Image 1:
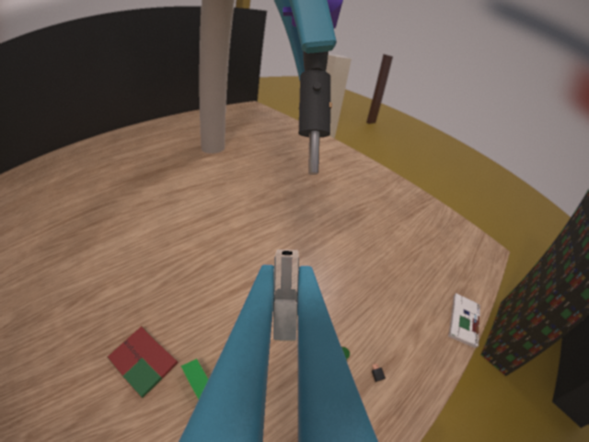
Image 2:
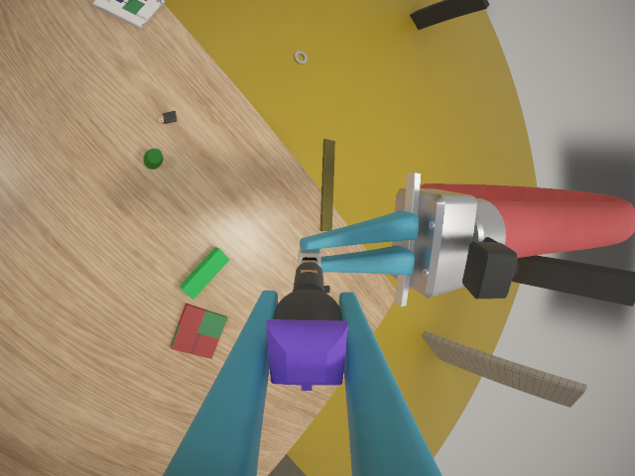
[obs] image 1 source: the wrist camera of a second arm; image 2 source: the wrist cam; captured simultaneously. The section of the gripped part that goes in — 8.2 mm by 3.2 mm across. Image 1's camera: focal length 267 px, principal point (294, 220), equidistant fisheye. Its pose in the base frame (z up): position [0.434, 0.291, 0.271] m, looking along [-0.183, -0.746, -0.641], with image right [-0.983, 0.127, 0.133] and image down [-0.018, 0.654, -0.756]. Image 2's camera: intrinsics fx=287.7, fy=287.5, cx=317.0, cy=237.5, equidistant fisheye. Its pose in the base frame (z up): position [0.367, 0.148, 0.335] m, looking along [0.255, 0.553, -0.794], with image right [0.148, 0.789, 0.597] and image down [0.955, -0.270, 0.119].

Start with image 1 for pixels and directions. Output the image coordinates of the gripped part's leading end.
(313, 173)

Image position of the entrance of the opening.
(287, 252)

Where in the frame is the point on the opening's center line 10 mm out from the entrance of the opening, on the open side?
(287, 223)

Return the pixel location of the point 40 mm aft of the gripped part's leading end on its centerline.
(315, 66)

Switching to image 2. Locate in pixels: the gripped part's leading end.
(309, 263)

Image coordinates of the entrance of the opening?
(309, 260)

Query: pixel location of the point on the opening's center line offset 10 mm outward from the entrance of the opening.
(309, 266)

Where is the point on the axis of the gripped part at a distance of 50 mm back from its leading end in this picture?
(307, 318)

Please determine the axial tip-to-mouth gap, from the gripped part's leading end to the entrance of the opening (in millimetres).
27.0 mm

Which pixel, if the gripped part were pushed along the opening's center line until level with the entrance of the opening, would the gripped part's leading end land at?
(310, 246)

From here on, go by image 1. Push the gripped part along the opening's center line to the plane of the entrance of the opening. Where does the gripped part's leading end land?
(310, 253)

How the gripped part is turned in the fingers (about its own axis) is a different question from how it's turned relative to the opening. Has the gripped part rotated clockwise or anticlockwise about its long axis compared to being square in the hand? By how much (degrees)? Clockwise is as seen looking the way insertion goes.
0.0°
